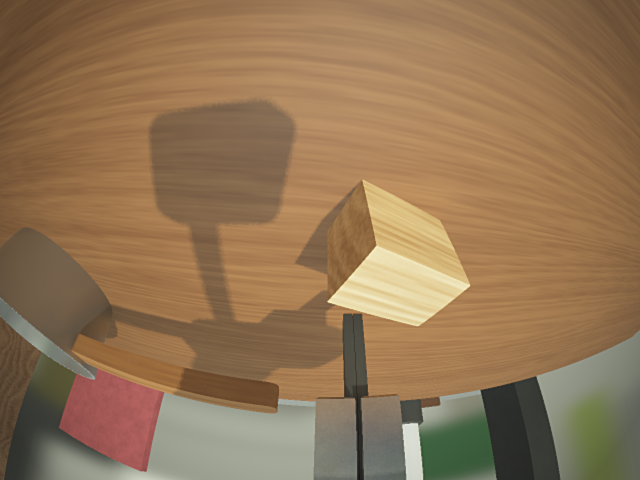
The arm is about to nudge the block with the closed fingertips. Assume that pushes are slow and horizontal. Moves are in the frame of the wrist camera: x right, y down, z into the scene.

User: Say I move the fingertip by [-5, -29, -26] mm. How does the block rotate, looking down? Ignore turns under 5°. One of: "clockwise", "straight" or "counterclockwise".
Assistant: clockwise
